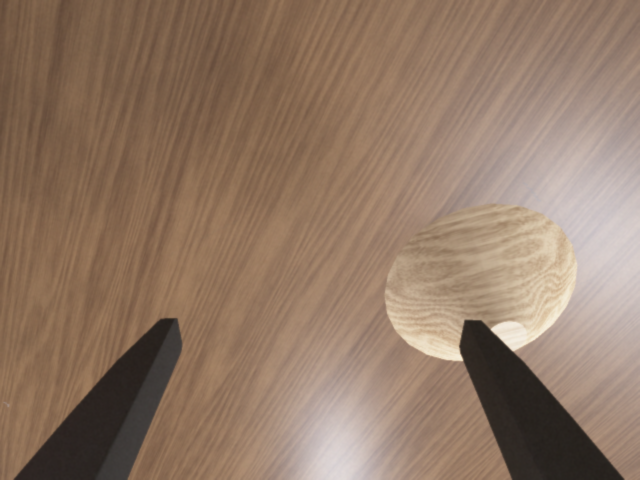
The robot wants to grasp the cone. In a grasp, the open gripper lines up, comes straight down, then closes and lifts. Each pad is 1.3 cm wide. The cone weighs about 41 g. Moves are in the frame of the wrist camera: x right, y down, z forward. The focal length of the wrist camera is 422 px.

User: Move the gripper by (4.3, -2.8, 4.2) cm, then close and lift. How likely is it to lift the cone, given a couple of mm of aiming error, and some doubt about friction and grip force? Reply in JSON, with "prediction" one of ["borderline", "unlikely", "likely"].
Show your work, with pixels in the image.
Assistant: Open fingertips: (322, 239) and (533, 240)
Their height above the table: 0.5 cm
Way in: a finger hits the cone at (539, 261).
Answer: {"prediction": "unlikely"}

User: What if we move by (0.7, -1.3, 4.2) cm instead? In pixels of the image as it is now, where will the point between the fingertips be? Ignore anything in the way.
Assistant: (337, 278)

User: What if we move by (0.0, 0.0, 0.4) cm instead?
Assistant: (320, 329)

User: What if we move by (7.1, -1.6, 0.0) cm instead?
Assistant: (557, 280)

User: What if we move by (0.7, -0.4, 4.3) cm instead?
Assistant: (337, 299)

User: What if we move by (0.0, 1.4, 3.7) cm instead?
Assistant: (320, 346)

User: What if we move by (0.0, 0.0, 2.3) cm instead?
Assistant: (321, 318)

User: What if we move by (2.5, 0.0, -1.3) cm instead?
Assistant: (411, 344)
